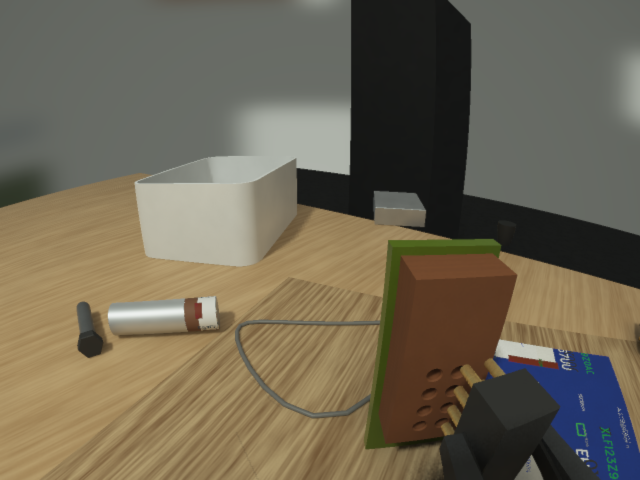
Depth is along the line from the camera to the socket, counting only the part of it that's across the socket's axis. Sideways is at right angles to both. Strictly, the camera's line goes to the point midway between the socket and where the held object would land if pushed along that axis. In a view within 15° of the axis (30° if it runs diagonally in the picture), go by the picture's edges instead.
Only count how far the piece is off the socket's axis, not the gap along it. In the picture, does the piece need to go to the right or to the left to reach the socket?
It needs to go to the left.
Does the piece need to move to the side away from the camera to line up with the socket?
Yes
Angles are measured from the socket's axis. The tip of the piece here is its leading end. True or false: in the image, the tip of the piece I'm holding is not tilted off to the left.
False
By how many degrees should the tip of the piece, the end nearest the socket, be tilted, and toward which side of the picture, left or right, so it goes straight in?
6° to the right
